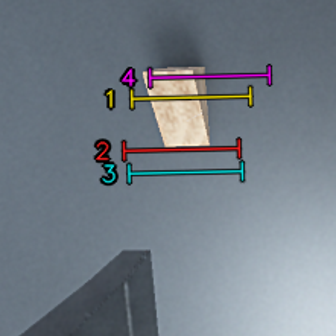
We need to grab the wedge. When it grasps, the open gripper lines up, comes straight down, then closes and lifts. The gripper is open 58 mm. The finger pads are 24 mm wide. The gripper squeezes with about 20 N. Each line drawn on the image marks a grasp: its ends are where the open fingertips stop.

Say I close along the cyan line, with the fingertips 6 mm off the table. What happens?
The fingers miss it, and close on air.
